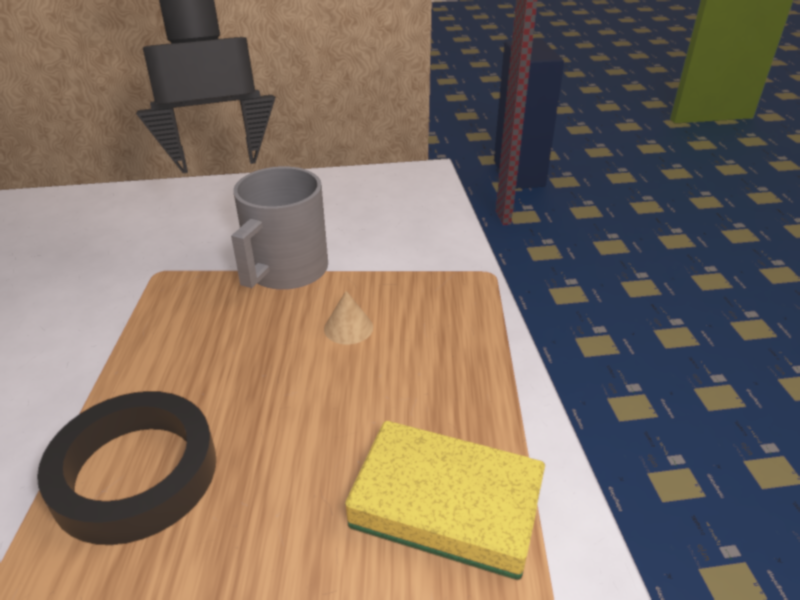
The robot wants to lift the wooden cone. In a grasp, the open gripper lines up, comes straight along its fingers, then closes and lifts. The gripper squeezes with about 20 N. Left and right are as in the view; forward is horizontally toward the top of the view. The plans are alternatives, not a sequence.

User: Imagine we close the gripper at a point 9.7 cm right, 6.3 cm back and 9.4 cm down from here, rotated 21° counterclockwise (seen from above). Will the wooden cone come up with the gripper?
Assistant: No.

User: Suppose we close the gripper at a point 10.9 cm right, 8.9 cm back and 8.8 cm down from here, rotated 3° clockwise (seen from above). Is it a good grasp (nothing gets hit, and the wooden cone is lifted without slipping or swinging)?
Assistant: No.

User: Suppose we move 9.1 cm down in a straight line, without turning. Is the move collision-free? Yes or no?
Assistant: No

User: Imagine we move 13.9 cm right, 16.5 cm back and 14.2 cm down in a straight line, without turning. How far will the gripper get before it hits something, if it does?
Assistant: About 4.6 cm
